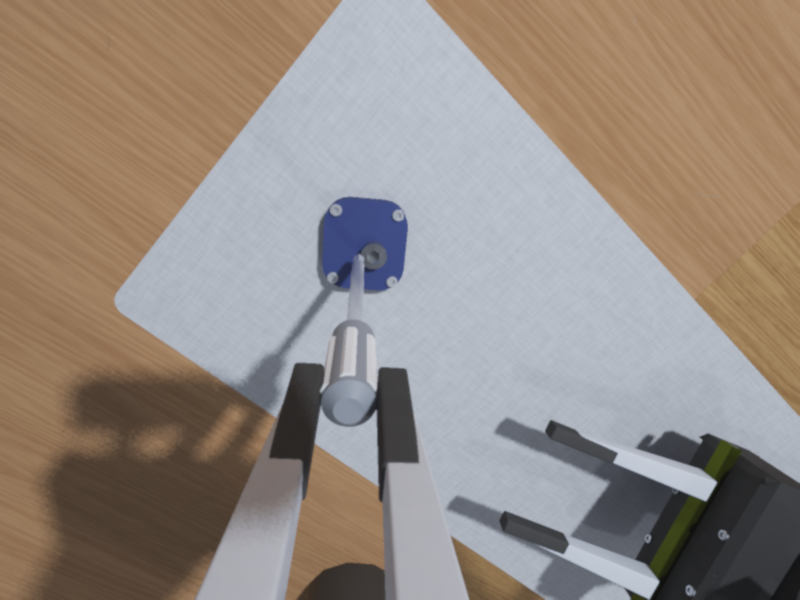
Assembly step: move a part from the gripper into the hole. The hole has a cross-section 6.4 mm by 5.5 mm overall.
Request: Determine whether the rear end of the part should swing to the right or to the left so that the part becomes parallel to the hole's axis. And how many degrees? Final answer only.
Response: 0°

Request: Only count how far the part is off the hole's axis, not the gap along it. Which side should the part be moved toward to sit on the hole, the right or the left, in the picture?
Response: right

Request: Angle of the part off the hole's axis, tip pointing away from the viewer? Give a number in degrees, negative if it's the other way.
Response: 0

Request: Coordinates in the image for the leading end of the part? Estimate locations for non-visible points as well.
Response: (358, 259)

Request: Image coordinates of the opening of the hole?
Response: (373, 256)

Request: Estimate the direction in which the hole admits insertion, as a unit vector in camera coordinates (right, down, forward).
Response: [-0.06, -0.36, 0.93]

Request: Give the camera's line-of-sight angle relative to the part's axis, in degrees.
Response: 16

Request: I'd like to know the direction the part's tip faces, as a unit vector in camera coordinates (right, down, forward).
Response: [-0.06, -0.36, 0.93]

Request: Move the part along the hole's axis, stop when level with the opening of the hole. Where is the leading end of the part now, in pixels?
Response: (358, 256)

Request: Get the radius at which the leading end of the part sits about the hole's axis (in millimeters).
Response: 7.2
